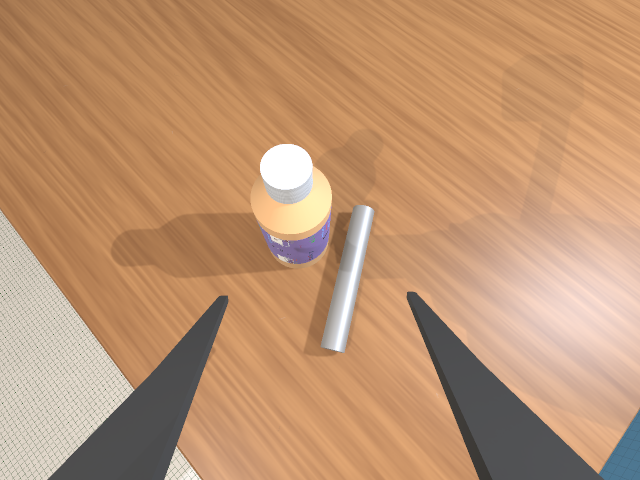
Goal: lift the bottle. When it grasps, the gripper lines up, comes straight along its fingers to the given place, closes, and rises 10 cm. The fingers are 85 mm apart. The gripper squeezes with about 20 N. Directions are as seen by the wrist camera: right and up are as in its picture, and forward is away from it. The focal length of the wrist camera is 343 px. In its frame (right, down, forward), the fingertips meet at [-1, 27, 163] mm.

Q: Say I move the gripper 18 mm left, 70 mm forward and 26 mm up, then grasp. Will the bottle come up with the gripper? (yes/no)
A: no

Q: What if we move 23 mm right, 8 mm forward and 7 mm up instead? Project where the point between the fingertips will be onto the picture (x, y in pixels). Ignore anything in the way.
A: [363, 280]

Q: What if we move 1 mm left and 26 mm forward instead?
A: [315, 288]

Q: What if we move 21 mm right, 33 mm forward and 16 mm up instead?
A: [353, 259]

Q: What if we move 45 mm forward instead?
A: [318, 284]
